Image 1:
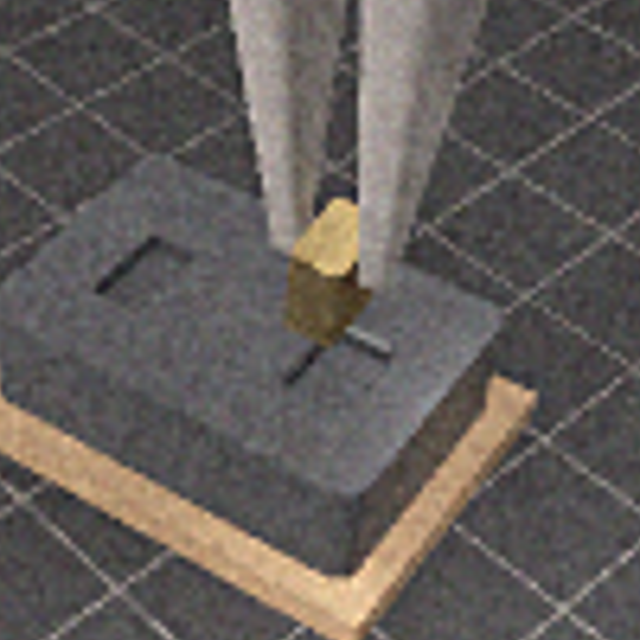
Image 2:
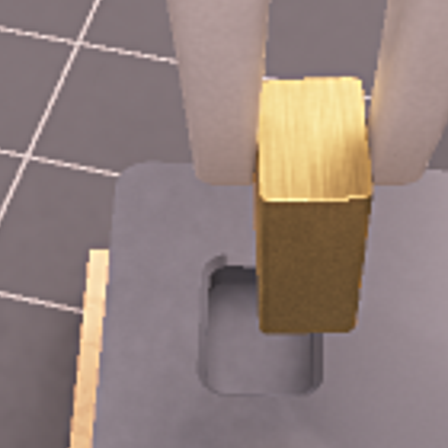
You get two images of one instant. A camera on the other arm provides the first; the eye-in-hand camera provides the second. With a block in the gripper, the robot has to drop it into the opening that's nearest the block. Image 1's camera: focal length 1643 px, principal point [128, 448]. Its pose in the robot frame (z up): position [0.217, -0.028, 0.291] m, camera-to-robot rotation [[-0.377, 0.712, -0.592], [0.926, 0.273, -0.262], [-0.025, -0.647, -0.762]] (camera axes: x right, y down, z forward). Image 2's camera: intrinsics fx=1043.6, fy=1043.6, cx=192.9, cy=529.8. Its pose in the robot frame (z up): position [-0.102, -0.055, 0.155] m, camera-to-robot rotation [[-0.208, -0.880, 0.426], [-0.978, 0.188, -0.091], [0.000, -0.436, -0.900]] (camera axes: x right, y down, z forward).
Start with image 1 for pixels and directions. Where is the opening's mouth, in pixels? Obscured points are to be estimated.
[339, 367]
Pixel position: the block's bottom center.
[329, 309]
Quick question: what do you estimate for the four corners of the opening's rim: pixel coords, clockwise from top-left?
[336, 322], [396, 351], [341, 414], [281, 383]
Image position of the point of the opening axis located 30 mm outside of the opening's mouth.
[350, 263]
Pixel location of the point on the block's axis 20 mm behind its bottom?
[338, 242]
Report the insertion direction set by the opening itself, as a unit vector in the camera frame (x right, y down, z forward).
[0.03, 0.65, 0.76]
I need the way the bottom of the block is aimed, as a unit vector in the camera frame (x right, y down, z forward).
[0.01, 0.59, 0.81]
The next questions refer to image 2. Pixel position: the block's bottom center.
[304, 275]
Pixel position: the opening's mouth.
[260, 323]
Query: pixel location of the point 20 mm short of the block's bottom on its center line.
[311, 149]
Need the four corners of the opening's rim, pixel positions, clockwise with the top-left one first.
[209, 260], [313, 263], [315, 391], [204, 387]
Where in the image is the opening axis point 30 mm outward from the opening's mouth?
[276, 160]
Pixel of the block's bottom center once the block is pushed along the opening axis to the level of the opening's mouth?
[295, 336]
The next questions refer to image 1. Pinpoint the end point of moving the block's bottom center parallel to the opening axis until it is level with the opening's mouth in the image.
[324, 352]
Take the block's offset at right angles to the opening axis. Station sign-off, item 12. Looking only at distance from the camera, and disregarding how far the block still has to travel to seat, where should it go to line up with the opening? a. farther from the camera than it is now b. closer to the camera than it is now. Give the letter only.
b
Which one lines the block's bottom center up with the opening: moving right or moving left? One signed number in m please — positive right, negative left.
+0.003
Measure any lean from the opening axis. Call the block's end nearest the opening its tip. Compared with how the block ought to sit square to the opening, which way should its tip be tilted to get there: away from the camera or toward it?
Toward it
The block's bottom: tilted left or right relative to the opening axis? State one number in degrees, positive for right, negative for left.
-1
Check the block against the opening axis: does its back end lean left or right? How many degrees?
Right, 1 degree
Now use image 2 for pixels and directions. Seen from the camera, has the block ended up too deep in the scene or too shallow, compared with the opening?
Too shallow
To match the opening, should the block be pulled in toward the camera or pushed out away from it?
Pushed out
